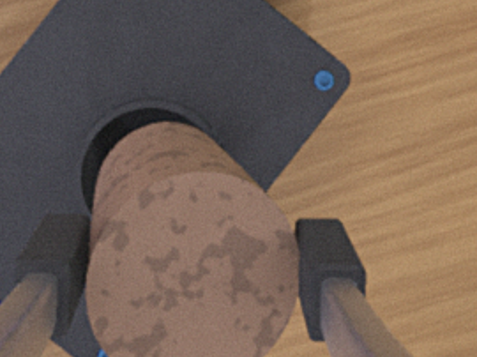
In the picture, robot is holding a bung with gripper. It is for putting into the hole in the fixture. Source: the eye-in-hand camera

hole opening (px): (150, 177)
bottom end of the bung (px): (164, 190)
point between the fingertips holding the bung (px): (192, 247)
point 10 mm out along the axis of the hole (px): (146, 194)
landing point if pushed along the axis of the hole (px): (168, 171)
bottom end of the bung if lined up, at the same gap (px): (145, 197)
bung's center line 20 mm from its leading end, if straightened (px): (157, 233)
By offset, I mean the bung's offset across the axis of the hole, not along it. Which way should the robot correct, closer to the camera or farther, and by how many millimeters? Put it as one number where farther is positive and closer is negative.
+2.1 mm
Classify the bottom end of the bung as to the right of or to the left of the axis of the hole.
right
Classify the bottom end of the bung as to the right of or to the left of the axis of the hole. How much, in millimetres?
3.4 mm right
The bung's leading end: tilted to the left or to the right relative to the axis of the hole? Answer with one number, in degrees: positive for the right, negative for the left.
-10
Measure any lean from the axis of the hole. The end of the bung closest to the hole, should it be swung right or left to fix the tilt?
It should be swung right.
